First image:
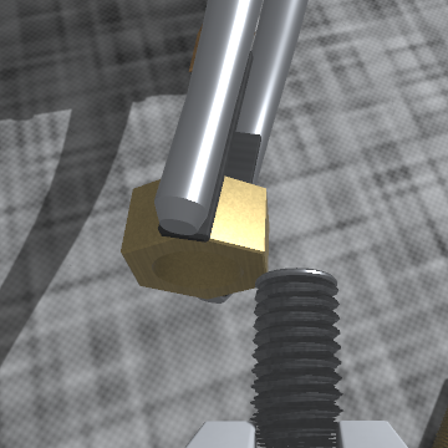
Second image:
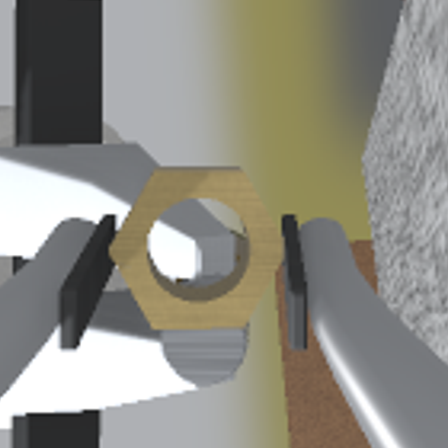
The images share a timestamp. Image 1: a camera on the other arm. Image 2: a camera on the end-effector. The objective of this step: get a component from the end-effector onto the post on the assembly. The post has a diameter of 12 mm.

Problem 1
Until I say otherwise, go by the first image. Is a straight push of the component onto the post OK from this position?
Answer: Not yet. Swing the component's back end 5.2° closer to the camera, pivoting on its leading end. Move the component 14.0 mm right. Then push it straight on.
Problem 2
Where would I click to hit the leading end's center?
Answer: (197, 270)
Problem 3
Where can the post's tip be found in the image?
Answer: (296, 280)
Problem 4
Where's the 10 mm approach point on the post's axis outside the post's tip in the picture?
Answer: (296, 215)
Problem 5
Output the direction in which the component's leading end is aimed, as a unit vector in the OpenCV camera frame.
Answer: [0.00, 0.80, -0.60]
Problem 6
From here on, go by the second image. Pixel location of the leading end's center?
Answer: (196, 238)
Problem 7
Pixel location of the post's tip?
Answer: (203, 342)
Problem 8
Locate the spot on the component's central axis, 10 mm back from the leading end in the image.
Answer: (199, 249)
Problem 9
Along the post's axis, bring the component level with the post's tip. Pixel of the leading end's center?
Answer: (197, 237)
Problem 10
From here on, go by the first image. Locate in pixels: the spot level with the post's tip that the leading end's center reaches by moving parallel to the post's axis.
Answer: (197, 278)
